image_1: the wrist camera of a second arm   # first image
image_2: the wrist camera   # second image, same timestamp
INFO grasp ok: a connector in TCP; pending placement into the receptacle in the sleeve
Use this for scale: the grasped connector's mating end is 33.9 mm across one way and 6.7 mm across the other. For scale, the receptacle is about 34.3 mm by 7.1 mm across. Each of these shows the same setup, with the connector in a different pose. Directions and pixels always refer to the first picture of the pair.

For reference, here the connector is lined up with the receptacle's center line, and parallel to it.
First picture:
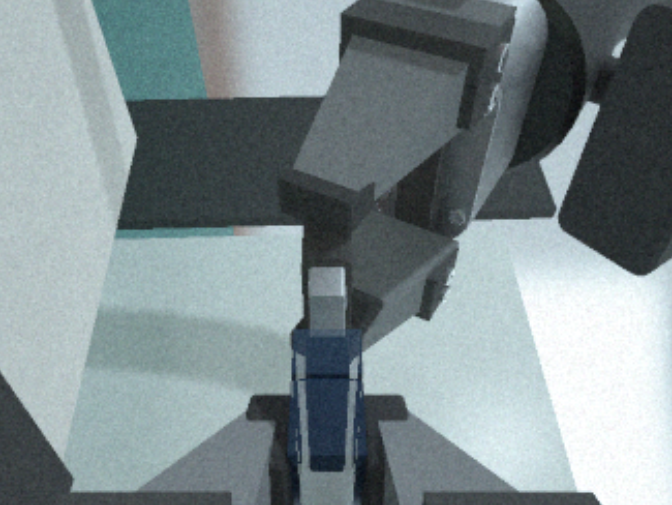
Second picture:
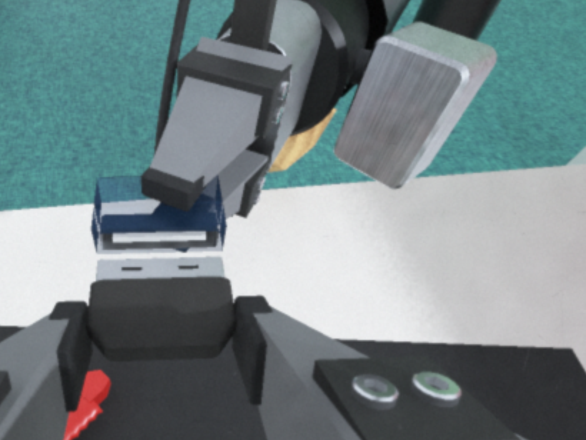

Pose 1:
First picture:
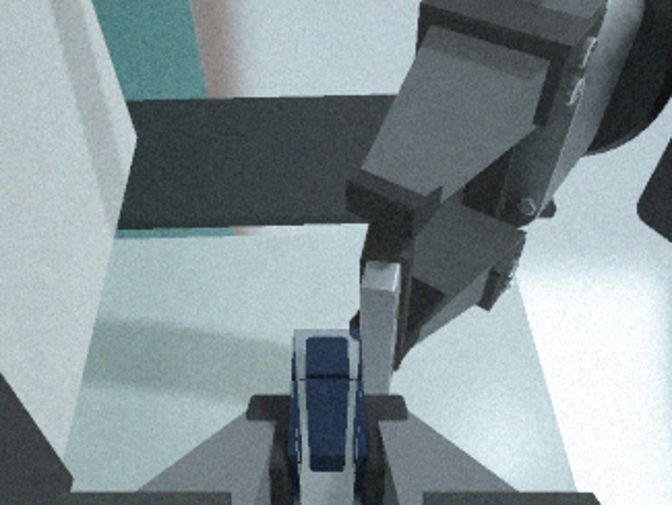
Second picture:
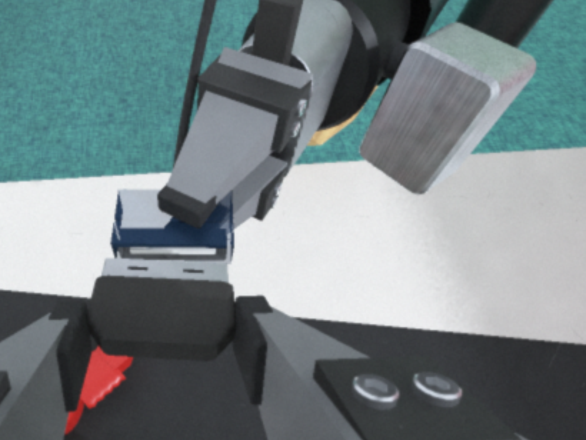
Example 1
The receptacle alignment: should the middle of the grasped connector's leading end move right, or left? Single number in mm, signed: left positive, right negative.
+10
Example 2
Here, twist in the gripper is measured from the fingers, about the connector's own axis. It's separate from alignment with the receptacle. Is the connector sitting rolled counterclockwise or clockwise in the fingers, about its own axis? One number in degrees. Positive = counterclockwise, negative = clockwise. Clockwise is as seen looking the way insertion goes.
-1
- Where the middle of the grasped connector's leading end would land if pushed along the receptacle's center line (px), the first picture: [378, 397]
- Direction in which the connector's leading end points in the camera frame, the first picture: [-0.21, 0.77, -0.60]

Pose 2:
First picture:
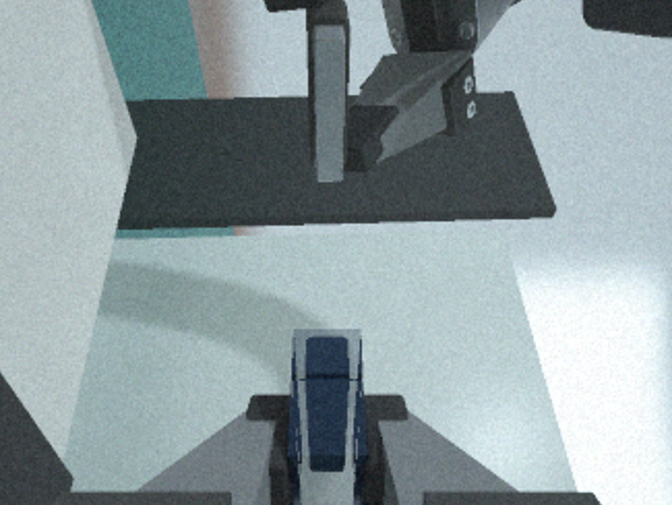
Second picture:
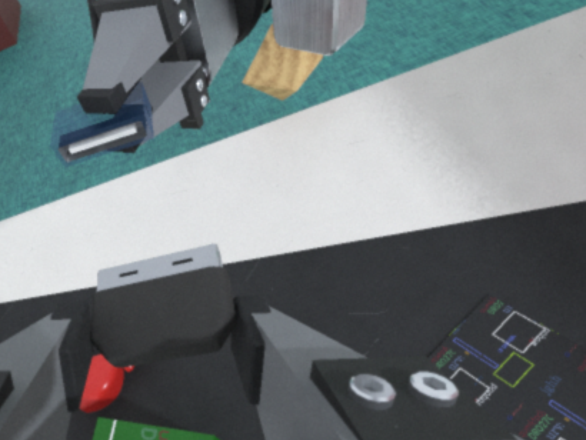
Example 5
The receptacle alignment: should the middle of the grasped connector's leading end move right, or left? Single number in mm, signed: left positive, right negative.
+1
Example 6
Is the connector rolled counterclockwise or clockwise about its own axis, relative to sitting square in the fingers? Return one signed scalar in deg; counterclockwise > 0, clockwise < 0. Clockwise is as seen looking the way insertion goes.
+17
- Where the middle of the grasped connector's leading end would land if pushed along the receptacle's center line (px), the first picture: [330, 330]
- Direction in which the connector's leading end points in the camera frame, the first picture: [0.03, 0.78, -0.63]
